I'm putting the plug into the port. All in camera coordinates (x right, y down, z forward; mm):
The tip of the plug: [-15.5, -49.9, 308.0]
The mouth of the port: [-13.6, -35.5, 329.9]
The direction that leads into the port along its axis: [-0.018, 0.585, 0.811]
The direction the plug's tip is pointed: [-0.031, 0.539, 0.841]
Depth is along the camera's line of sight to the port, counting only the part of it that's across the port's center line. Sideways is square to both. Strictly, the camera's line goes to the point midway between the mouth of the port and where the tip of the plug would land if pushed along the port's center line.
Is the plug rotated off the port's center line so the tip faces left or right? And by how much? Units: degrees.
1 degree left
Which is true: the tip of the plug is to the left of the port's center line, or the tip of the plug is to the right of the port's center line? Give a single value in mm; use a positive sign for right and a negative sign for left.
-2.5
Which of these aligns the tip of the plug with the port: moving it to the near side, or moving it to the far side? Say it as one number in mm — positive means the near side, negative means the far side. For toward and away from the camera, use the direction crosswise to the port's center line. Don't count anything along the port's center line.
-1.0
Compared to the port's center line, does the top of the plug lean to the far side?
No
